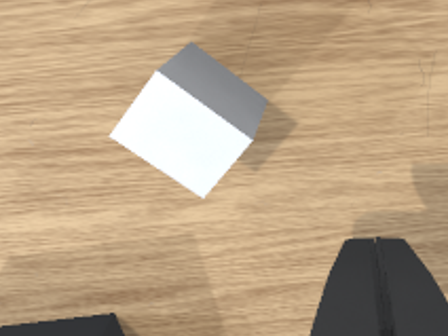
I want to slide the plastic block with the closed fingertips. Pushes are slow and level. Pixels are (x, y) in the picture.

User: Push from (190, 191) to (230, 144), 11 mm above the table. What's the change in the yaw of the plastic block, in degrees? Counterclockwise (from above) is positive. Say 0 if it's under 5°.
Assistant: 26
